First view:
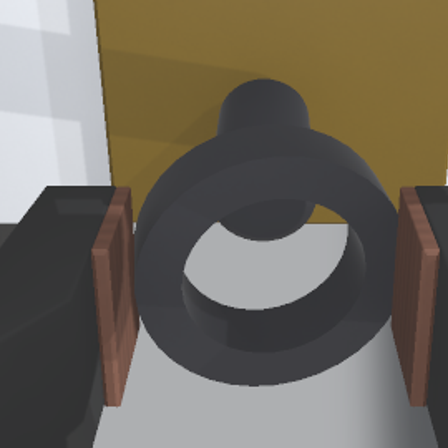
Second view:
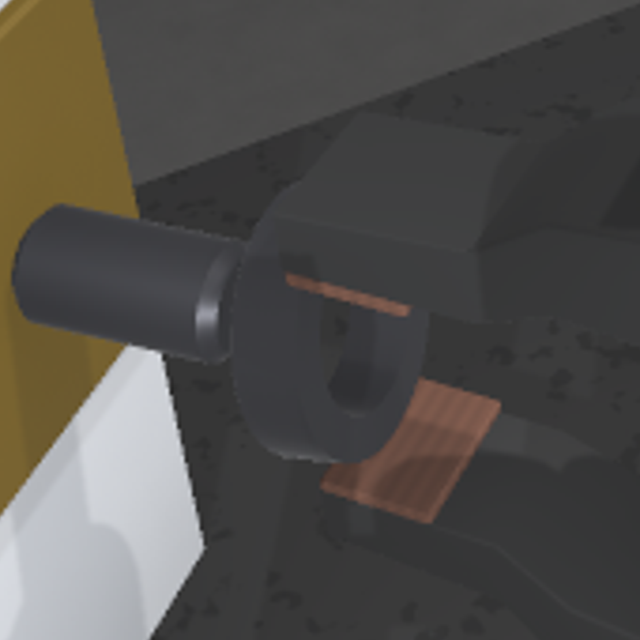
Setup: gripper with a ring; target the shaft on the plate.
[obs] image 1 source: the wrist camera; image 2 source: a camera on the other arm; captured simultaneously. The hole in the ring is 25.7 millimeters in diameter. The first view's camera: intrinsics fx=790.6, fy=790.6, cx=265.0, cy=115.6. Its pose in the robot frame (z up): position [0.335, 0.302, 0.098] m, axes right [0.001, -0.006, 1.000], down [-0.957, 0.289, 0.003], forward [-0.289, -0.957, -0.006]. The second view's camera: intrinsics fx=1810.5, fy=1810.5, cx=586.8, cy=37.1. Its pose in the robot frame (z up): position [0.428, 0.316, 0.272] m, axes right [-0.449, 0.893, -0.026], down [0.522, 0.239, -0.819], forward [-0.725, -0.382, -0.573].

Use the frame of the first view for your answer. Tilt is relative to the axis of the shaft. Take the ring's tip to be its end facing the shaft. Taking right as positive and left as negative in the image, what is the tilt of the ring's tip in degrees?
-10°

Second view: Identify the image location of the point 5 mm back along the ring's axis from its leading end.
(336, 318)

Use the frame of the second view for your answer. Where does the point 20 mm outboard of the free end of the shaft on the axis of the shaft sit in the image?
(371, 333)

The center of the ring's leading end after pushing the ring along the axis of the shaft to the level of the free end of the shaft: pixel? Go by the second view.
(240, 301)

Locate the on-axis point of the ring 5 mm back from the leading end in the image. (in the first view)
(269, 259)

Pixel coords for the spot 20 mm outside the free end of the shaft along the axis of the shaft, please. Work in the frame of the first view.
(261, 280)

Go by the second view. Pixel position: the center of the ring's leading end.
(304, 315)

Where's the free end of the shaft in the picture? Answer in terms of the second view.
(239, 304)

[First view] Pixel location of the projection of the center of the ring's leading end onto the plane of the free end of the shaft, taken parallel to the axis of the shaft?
(264, 204)

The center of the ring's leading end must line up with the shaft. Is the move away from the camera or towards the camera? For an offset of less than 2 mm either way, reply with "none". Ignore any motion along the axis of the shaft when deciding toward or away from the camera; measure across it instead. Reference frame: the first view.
none

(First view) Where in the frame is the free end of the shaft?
(262, 202)

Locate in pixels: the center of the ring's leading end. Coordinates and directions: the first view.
(263, 239)

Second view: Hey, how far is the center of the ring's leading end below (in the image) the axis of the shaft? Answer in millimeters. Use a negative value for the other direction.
0
